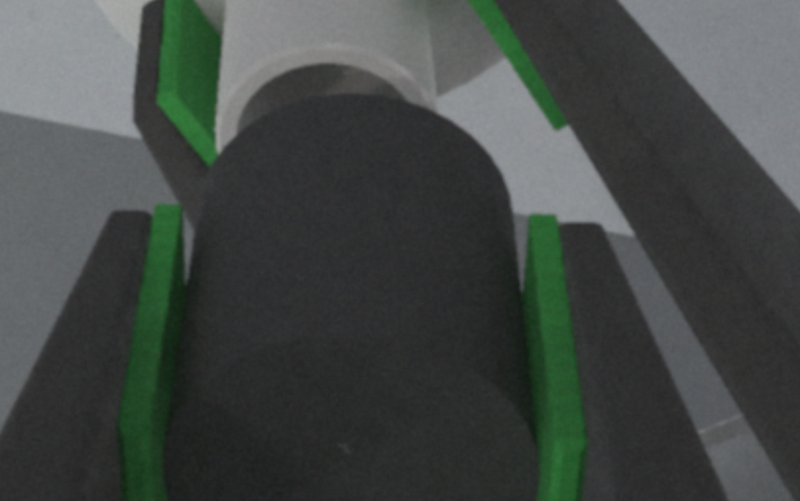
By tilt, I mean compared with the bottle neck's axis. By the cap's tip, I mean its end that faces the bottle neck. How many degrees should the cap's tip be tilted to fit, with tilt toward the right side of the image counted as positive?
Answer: -2°
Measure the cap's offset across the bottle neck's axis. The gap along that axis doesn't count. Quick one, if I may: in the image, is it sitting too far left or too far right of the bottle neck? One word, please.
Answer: right
